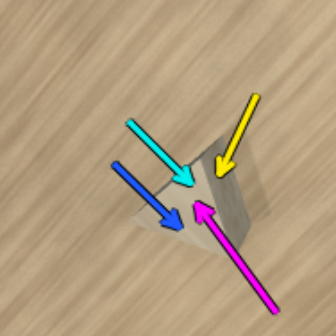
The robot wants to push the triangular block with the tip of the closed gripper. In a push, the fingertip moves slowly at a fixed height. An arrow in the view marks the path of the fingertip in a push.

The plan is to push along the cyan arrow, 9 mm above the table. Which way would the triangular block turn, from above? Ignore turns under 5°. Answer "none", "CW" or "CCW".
none
